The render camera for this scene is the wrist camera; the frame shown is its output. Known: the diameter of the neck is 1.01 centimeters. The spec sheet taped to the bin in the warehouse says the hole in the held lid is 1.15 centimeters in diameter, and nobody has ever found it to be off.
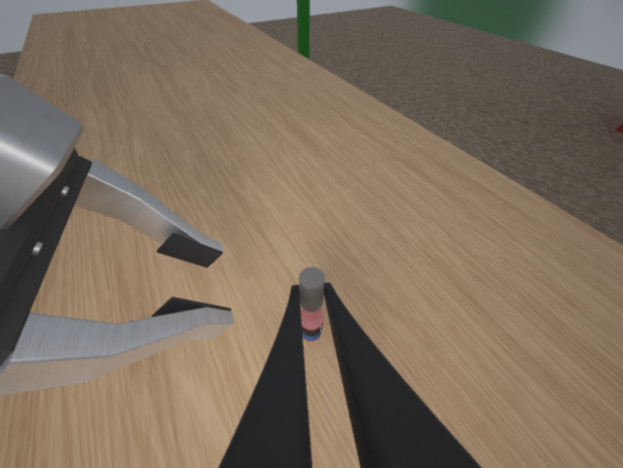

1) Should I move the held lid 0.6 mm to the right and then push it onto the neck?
No. Tilt the held lid's upper end 7° toward the viewer, pivoting on its lower end. Then make that move, and push it straight on.

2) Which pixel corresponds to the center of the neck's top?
(312, 306)

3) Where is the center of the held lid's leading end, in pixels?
(311, 301)

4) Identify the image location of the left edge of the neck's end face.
(304, 306)

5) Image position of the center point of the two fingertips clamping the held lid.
(311, 288)

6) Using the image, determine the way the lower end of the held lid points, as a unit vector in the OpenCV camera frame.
[-0.01, 0.71, 0.70]

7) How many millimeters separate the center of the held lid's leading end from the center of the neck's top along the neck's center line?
10.0 mm

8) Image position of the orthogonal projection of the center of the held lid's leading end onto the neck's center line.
(312, 300)

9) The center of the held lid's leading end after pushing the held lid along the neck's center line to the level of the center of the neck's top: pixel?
(311, 307)
